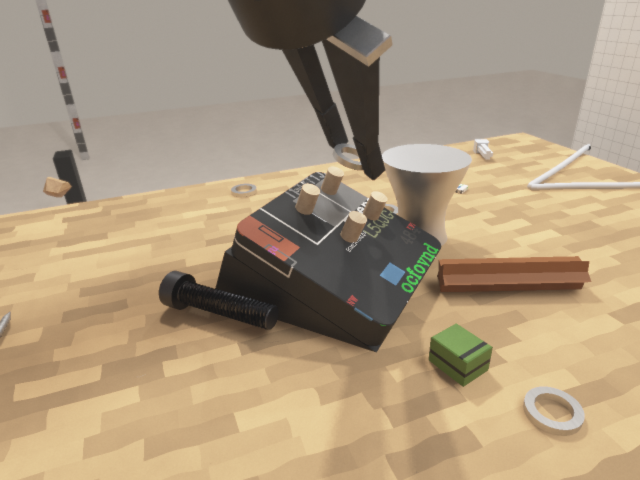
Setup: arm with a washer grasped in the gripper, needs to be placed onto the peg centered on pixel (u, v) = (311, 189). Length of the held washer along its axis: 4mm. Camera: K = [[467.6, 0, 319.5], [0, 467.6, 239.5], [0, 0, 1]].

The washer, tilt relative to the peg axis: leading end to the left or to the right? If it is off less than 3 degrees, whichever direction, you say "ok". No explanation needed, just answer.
ok
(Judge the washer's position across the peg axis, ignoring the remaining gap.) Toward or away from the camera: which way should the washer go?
Toward the camera
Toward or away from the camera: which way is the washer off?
Away from the camera
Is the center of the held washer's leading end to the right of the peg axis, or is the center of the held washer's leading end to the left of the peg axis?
right
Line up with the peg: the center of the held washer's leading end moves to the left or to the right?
left
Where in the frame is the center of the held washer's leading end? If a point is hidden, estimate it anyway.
x=351, y=159
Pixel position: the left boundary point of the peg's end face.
x=302, y=185
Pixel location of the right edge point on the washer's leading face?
x=369, y=166
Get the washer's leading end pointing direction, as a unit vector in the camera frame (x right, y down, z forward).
[-0.29, 0.75, 0.59]
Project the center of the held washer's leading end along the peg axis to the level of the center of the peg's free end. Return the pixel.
x=341, y=184
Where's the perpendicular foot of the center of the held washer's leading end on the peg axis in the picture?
x=320, y=163
